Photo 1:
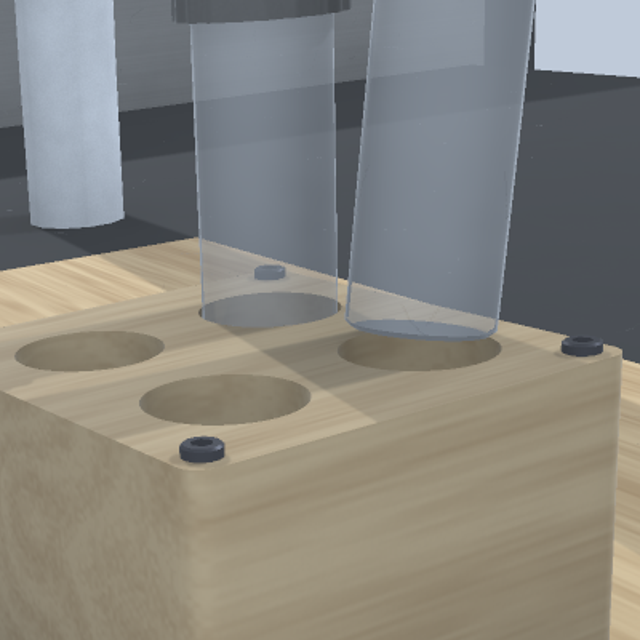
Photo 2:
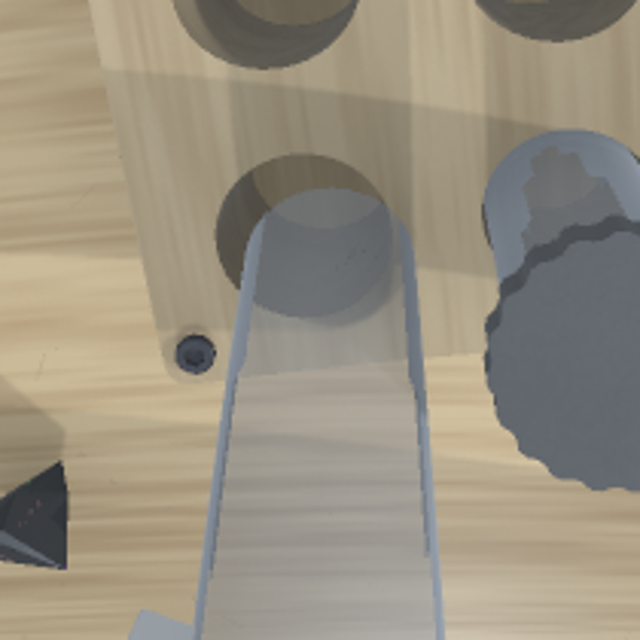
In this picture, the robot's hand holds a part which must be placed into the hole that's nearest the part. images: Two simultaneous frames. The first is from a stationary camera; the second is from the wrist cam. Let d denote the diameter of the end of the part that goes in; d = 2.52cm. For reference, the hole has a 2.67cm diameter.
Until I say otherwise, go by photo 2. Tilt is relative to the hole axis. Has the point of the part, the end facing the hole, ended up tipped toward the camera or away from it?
Toward the camera
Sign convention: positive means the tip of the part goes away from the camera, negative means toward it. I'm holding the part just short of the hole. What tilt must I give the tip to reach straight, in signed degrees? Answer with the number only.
8
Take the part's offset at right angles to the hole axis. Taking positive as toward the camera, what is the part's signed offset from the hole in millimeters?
-2.2 mm
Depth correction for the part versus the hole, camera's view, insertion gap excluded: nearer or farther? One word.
nearer
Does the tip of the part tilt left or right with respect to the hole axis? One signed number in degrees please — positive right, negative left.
-4
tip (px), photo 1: [419, 329]
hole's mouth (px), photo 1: [418, 348]
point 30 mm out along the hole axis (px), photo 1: [419, 168]
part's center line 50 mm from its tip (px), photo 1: [451, 24]
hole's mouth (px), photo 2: [303, 237]
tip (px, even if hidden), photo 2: [330, 260]
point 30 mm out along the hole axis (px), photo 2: [286, 305]
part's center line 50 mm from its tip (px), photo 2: [323, 450]
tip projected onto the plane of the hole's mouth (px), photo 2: [330, 256]
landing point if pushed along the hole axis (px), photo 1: [419, 340]
